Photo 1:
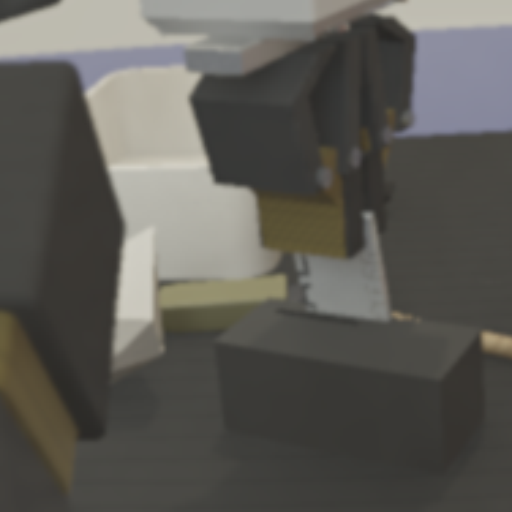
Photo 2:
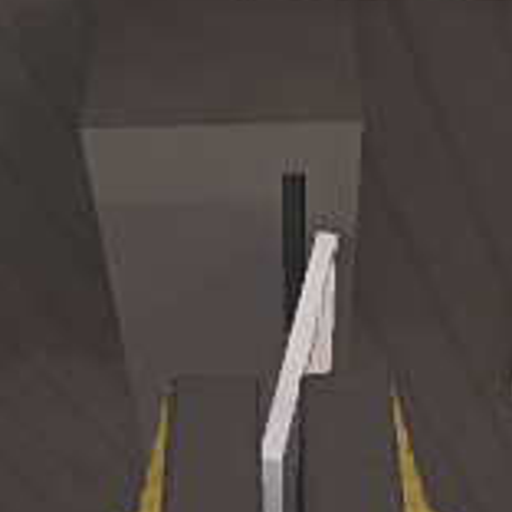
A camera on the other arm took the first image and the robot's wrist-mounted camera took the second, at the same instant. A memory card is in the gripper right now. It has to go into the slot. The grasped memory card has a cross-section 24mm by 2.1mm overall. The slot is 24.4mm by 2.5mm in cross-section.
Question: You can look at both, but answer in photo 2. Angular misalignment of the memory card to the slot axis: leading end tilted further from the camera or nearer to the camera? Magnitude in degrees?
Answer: further, 1°
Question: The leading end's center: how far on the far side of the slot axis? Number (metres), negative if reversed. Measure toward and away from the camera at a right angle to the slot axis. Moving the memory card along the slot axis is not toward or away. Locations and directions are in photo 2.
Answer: 0.0078
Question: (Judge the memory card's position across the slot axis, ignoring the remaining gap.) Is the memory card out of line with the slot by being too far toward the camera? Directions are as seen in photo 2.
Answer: No
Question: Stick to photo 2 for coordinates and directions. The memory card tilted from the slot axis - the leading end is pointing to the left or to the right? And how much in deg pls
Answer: right, 12°
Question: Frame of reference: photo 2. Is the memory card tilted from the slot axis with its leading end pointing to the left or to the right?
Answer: right
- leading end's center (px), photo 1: (348, 313)
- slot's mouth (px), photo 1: (316, 316)
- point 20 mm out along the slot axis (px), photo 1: (310, 247)
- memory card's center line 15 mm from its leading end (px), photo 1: (339, 267)
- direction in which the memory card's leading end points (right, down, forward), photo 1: [0.17, 0.87, 0.46]
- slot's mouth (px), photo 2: (293, 259)
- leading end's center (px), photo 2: (324, 308)
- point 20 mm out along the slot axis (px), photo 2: (298, 393)
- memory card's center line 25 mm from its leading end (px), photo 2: (285, 473)
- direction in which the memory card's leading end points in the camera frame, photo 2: [0.21, -0.78, 0.58]
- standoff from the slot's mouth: 0.0004 m
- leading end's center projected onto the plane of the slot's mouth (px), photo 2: (324, 306)
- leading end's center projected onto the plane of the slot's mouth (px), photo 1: (348, 315)
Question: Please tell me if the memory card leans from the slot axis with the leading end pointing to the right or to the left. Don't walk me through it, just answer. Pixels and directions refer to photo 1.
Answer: right
